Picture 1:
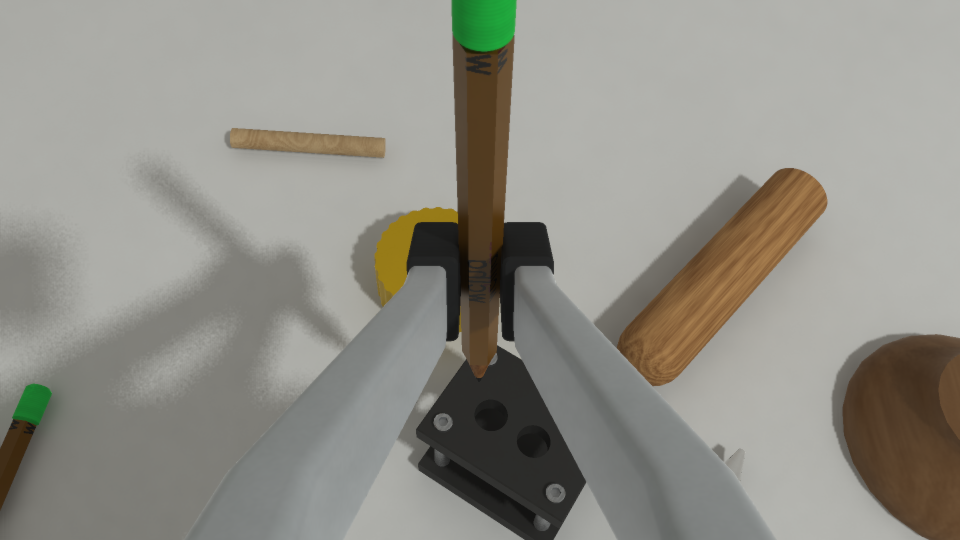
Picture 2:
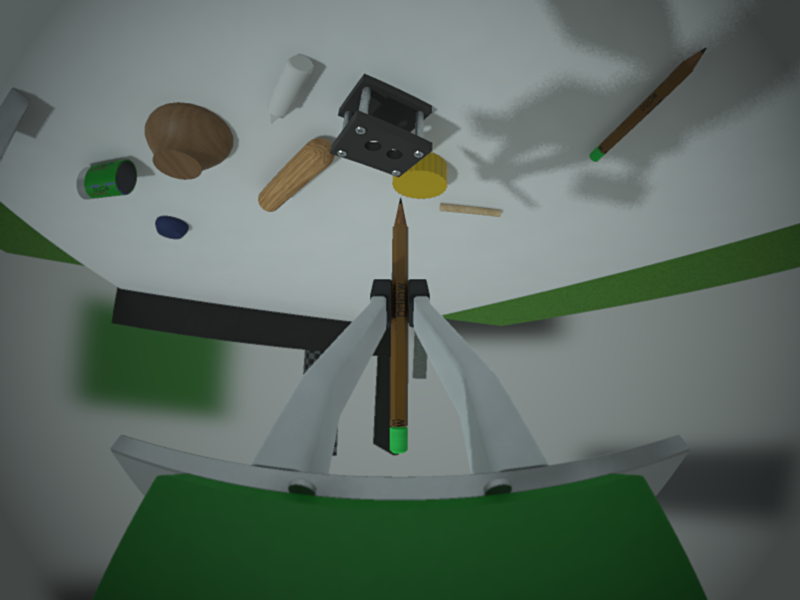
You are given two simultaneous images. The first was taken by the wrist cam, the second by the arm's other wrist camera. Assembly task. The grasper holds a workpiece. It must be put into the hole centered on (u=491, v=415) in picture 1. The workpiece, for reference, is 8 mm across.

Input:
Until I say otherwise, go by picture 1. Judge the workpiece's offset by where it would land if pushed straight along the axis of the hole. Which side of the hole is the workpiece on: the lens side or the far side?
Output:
the lens side
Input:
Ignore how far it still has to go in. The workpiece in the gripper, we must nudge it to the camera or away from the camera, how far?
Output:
Away from the camera, 3 mm.
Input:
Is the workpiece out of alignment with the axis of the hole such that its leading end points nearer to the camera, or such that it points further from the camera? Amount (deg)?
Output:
further, 1°
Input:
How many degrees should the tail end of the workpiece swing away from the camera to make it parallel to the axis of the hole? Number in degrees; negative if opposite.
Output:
1
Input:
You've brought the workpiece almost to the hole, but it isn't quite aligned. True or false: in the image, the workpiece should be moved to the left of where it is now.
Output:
False
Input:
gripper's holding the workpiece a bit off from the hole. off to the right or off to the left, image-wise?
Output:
to the left
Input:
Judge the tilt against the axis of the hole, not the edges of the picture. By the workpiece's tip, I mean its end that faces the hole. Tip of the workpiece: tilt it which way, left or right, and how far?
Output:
2° to the left
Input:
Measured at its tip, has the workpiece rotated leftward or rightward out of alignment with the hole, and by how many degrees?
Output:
Rightward, 2°
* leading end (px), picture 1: (478, 380)
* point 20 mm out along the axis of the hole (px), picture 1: (495, 387)
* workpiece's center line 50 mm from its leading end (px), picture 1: (480, 279)
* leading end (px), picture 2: (400, 198)
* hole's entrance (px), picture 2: (394, 154)
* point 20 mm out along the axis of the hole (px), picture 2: (392, 183)
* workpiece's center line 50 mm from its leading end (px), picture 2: (400, 291)
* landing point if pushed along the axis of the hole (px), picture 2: (403, 152)
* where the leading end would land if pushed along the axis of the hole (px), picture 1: (473, 423)
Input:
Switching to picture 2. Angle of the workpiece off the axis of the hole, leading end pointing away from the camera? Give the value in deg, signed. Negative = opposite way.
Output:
0
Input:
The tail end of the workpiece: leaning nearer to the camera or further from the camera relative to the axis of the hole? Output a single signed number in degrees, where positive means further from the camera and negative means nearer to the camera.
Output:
0
